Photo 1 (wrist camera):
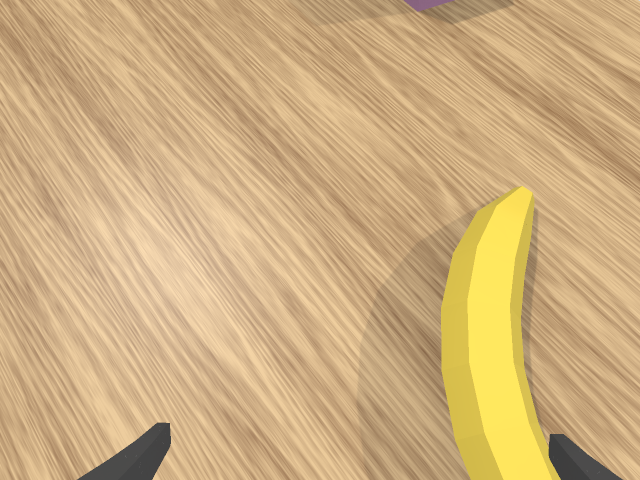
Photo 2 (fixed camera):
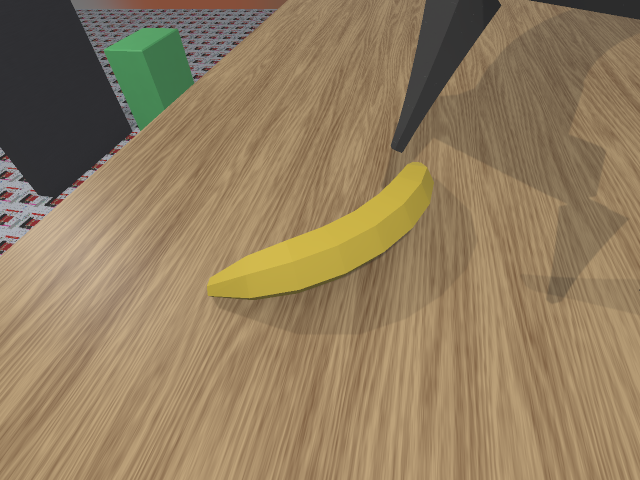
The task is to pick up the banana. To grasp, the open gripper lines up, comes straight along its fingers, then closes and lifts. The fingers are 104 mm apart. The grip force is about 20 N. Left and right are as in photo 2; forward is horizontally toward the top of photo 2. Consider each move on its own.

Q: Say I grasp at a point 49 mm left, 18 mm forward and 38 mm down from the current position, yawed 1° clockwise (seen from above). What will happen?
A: It's held firmly, and lifts cleanly.

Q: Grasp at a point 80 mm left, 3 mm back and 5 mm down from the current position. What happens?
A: The fingers miss it, and close on air.

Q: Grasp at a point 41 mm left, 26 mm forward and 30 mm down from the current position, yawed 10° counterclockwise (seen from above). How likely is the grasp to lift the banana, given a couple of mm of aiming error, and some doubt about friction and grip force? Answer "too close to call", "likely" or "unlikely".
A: too close to call

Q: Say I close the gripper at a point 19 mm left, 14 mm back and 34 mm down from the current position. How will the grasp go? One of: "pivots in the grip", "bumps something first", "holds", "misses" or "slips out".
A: bumps something first

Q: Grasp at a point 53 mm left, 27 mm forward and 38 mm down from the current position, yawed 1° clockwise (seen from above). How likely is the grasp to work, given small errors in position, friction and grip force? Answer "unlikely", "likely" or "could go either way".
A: likely
